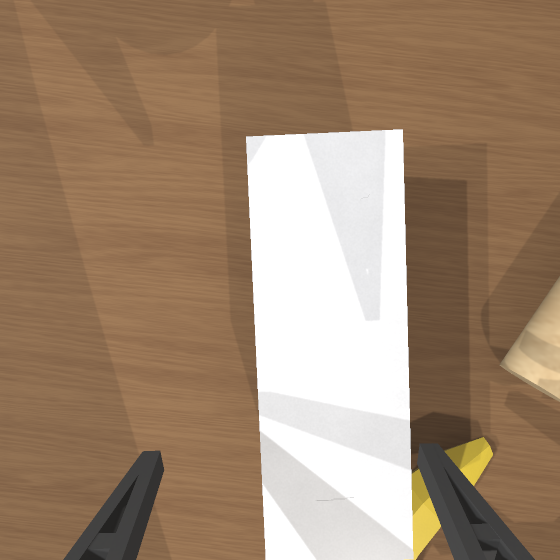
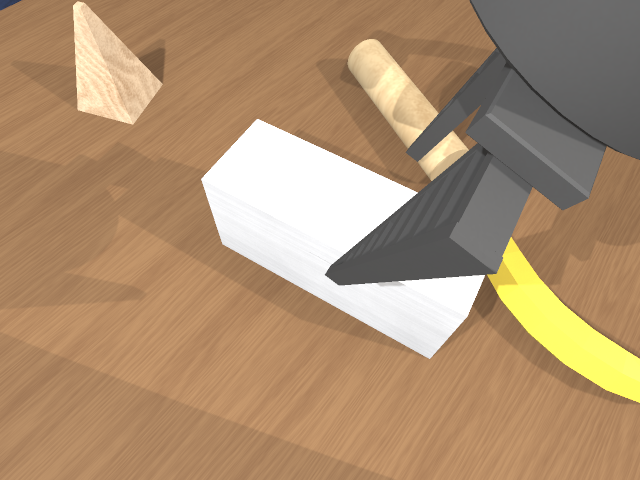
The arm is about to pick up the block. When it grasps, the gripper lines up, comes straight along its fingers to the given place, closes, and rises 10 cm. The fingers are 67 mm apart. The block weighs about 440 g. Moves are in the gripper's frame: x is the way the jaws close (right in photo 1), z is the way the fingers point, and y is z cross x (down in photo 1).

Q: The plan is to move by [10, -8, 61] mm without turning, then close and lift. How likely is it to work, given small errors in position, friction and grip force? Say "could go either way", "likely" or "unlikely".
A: likely
